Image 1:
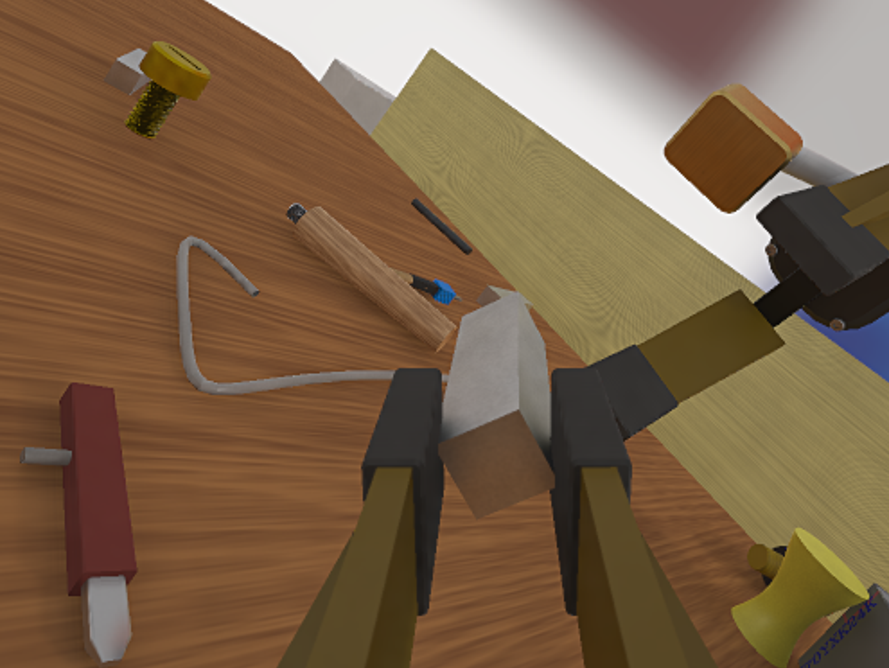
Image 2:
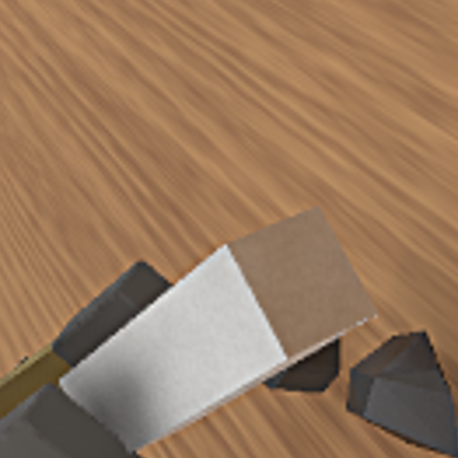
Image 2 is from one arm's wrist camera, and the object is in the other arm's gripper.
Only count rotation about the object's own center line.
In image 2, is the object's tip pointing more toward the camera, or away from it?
toward
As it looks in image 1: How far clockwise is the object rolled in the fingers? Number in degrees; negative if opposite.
-26
